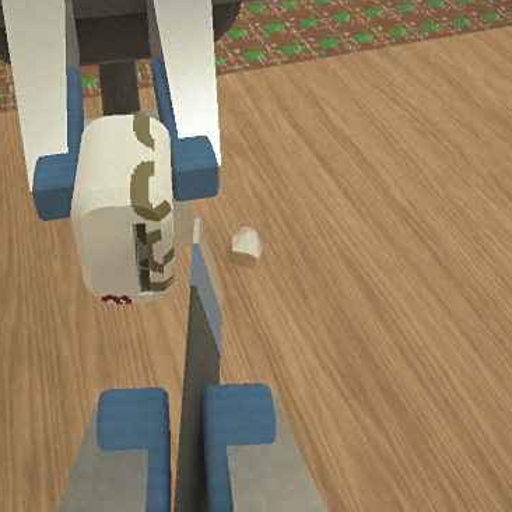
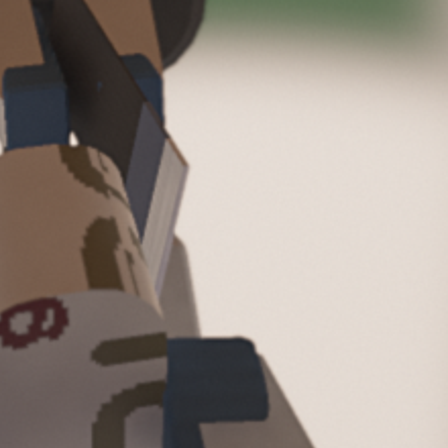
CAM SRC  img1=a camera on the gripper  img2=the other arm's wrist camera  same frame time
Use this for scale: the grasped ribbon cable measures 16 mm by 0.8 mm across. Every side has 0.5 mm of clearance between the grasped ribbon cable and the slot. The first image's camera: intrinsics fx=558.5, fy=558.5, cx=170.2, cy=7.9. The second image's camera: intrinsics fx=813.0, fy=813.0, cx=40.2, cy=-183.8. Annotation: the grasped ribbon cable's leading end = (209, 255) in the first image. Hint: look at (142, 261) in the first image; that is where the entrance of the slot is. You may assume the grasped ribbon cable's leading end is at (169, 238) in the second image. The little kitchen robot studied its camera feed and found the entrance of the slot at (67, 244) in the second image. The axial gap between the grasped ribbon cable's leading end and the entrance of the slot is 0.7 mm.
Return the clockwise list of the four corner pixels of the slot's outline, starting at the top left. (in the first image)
(131, 225), (145, 224), (151, 293), (139, 294)
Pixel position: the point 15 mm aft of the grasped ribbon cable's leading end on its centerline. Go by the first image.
(204, 363)
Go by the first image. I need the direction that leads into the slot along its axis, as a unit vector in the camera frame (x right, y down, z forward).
[-0.02, -0.54, 0.84]
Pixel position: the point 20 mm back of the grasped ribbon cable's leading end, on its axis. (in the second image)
(102, 111)
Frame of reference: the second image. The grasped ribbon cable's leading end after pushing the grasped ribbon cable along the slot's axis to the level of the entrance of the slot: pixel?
(171, 245)
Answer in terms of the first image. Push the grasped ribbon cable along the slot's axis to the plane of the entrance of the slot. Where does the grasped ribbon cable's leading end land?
(208, 250)
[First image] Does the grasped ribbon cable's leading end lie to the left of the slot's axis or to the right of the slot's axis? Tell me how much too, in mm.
9.9 mm right
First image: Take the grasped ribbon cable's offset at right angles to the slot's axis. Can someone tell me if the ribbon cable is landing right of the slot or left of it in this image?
It's landing right of it.
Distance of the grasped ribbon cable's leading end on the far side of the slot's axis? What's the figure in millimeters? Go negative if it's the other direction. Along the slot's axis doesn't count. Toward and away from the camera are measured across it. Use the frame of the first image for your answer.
-1.9
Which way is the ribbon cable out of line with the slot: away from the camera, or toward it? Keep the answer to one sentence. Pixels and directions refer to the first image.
It is out of line toward the camera.
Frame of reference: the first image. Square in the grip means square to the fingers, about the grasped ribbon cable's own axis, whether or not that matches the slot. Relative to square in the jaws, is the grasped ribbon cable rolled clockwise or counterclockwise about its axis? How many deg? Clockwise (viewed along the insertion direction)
12 degrees counterclockwise
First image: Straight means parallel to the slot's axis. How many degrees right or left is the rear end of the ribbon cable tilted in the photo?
7° left.
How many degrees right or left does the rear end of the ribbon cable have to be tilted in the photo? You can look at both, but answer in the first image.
7° right.
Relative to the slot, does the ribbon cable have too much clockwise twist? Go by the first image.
No.
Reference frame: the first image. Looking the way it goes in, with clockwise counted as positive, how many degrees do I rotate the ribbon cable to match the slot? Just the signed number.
+12
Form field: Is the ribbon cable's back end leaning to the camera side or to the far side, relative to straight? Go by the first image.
The back end leans 2° to the camera side.
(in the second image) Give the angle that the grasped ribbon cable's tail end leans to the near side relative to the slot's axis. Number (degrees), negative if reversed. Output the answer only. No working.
-1
